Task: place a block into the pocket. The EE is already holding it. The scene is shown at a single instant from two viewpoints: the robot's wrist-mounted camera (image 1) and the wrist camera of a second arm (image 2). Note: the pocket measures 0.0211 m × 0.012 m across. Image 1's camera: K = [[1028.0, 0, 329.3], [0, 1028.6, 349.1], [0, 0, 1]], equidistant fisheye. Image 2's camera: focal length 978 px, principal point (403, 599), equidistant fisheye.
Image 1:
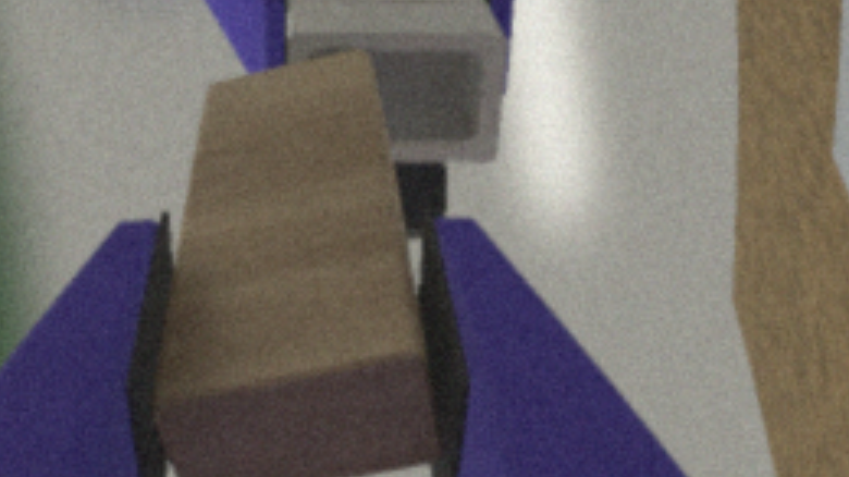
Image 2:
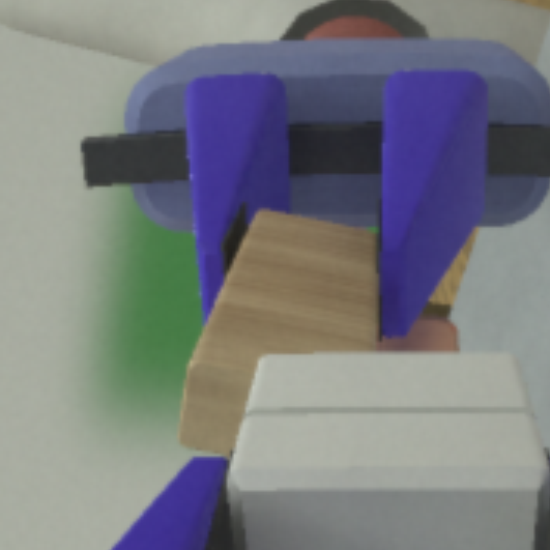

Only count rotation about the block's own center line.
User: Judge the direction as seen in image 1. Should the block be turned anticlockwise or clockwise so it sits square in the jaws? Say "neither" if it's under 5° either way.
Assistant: Clockwise
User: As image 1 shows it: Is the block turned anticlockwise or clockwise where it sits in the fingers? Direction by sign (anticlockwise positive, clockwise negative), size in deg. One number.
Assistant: +14
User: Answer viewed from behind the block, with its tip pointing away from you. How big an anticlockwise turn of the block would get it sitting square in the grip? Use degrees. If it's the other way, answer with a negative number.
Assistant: -14
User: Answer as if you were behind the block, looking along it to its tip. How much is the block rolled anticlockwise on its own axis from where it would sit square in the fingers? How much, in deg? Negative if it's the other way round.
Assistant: +14
